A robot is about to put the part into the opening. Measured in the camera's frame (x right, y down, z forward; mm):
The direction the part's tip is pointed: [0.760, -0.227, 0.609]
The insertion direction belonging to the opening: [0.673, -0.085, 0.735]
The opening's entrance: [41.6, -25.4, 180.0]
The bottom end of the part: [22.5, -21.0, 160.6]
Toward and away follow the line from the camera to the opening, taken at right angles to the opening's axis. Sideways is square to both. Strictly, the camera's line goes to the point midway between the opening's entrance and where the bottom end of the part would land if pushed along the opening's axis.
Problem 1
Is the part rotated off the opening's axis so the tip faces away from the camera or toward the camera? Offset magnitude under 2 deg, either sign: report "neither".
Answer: toward

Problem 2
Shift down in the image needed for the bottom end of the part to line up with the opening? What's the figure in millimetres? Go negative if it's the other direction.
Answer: -2.1

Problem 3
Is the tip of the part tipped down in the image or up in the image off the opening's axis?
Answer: up

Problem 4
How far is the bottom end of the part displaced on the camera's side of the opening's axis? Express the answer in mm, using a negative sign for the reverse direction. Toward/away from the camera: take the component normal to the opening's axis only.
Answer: -0.8
